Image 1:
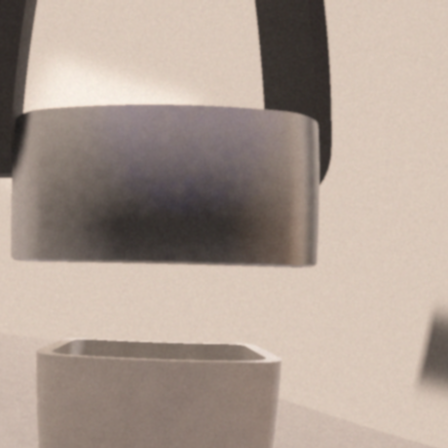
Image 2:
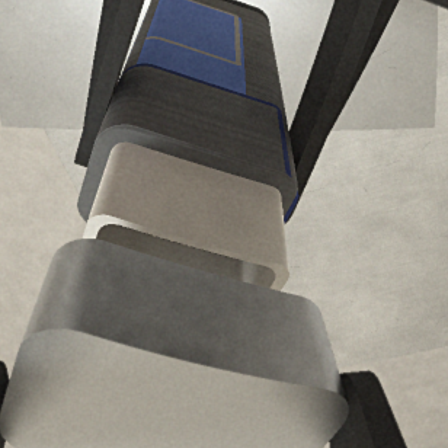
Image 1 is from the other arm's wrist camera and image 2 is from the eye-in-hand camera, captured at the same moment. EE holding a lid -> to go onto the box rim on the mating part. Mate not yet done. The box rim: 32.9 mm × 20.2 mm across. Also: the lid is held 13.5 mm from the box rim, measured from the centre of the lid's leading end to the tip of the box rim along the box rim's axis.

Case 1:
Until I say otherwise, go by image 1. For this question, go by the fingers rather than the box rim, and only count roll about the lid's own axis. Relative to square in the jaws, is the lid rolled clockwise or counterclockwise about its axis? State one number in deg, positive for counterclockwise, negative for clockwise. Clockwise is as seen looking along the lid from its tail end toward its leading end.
-18.0

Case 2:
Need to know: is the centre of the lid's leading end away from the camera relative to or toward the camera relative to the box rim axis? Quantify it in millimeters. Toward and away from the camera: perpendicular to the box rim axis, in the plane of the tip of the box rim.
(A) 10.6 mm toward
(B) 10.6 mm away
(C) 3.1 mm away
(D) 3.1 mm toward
D

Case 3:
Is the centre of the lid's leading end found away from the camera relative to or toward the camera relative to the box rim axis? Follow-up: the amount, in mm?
3.1 mm toward

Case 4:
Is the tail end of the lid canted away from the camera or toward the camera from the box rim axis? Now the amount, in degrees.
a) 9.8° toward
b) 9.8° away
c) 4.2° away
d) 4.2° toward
a

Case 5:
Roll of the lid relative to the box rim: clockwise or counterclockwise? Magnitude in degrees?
1.3° clockwise
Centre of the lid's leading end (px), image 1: [164, 256]
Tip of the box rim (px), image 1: [159, 349]
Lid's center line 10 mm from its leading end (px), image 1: [165, 185]
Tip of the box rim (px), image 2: [175, 283]
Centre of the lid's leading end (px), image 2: [172, 337]
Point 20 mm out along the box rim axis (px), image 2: [163, 385]
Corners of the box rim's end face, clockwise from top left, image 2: [91, 209], [295, 267], [246, 340], [65, 291]
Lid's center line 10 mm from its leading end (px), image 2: [170, 388]
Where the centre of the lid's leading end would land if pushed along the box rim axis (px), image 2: [180, 270]
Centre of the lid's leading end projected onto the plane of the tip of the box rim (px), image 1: [160, 352]
